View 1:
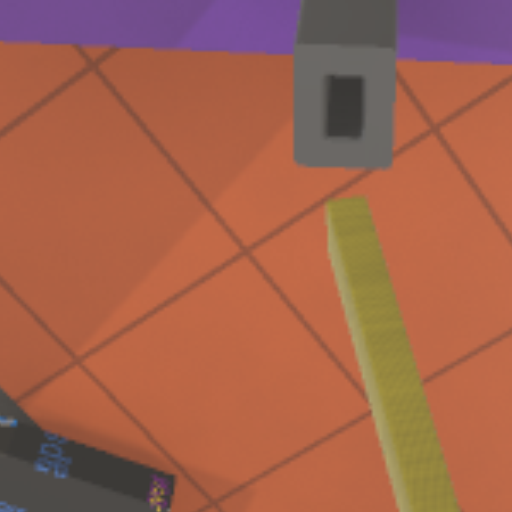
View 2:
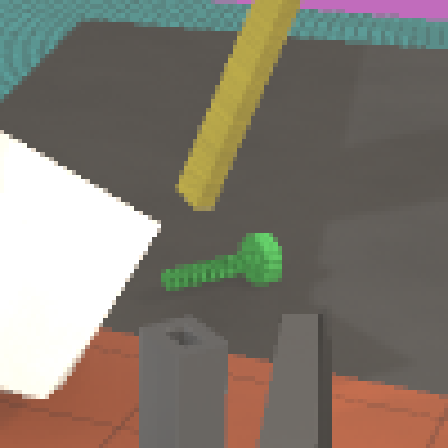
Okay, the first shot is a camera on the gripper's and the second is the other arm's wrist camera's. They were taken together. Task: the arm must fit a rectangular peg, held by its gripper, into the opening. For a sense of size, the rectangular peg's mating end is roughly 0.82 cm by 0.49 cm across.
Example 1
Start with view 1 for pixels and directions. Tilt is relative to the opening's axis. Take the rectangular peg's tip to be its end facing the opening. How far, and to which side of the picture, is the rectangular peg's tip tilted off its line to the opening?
14.4° to the left
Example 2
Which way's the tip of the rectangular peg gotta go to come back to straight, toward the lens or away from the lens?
Away
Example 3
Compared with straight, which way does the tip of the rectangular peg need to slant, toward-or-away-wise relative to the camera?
Away from the camera
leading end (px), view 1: (346, 222)
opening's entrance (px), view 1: (344, 108)
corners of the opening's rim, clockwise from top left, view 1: (325, 76), (363, 78), (362, 139), (325, 137)
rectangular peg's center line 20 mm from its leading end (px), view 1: (380, 342)
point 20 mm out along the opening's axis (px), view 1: (338, 173)
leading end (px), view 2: (193, 199)
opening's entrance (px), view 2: (184, 335)
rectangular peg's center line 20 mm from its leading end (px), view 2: (227, 118)
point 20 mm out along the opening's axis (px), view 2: (185, 253)
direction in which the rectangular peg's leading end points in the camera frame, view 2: [-0.40, 0.78, 0.47]
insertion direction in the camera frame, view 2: [-0.07, 0.89, 0.45]
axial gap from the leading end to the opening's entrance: 32.2 mm
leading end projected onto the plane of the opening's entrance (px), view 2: (190, 335)
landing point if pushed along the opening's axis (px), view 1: (354, 111)
